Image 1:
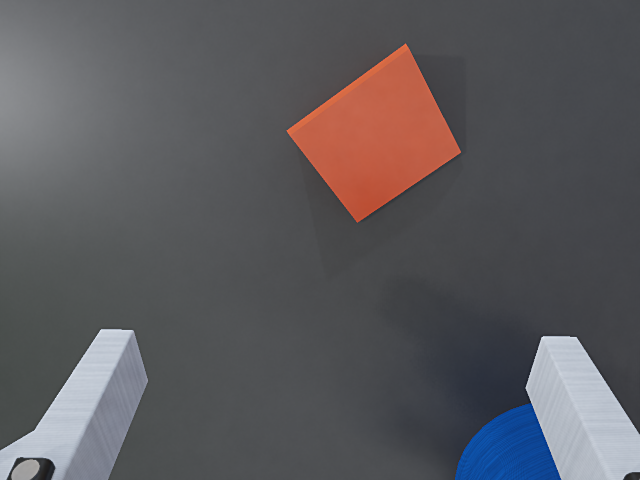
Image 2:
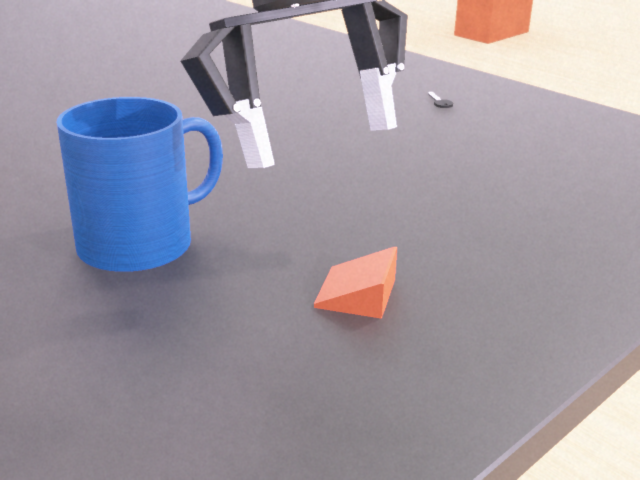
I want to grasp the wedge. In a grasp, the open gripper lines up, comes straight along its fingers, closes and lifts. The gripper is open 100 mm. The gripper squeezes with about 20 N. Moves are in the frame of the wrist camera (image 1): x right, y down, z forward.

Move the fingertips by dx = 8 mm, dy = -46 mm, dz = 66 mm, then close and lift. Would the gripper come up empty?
Yes.

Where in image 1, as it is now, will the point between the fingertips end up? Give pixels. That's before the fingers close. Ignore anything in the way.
(351, 200)

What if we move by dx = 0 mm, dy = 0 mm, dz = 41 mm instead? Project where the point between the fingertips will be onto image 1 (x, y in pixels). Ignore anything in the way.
(331, 331)

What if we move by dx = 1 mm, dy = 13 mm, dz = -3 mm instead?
(339, 414)

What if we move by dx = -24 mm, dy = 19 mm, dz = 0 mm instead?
(242, 436)

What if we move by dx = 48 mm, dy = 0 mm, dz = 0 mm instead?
(524, 360)
